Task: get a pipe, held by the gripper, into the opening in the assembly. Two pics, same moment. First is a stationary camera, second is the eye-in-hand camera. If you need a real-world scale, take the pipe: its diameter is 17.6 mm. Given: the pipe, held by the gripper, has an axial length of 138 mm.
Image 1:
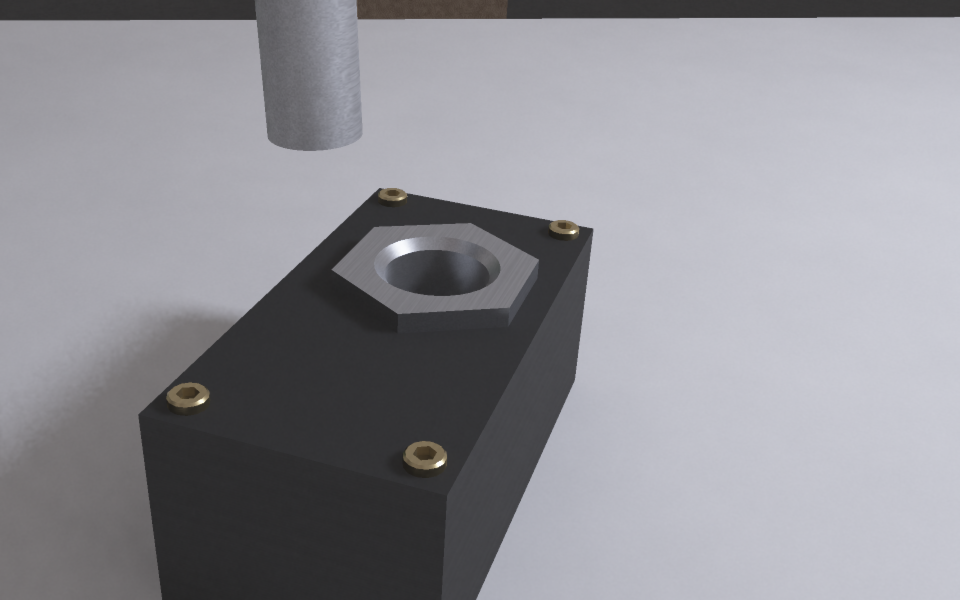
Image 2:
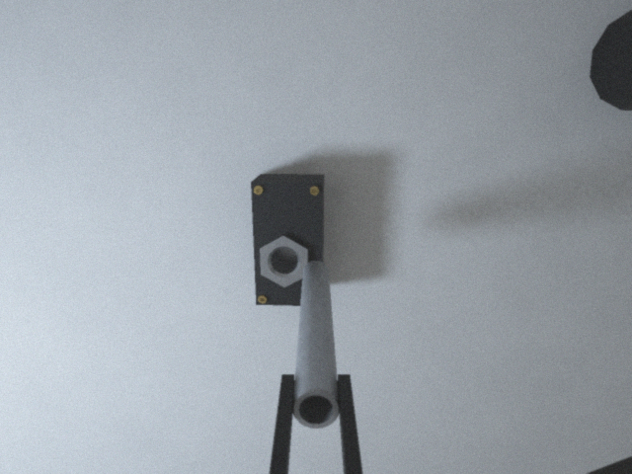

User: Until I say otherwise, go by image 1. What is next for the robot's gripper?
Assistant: Tilt the pipe's rear end 3° right, pivoting on its tip. Shift the pipe 23 mm right and 8 mm toward the camera. Then guide it straight in.
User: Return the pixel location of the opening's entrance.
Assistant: (437, 264)
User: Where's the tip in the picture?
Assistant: (315, 133)
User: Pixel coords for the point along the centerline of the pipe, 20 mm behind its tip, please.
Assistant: (307, 26)
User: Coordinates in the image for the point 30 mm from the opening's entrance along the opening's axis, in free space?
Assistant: (443, 115)
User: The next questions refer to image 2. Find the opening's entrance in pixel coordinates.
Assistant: (283, 262)
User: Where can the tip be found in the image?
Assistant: (316, 272)
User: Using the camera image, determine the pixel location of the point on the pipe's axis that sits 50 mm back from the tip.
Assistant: (316, 305)
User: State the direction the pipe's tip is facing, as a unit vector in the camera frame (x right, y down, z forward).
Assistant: [0.00, -0.29, 0.96]
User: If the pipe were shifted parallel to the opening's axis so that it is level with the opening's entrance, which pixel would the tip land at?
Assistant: (317, 261)
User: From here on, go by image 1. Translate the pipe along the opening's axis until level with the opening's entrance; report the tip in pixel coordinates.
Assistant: (317, 243)
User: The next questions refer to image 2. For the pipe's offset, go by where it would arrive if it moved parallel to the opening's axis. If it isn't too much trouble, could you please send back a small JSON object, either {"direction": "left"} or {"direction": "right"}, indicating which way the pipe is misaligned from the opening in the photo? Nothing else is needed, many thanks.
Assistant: {"direction": "right"}
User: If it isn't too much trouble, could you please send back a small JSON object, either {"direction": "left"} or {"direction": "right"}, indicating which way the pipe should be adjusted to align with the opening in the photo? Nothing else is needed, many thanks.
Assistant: {"direction": "left"}
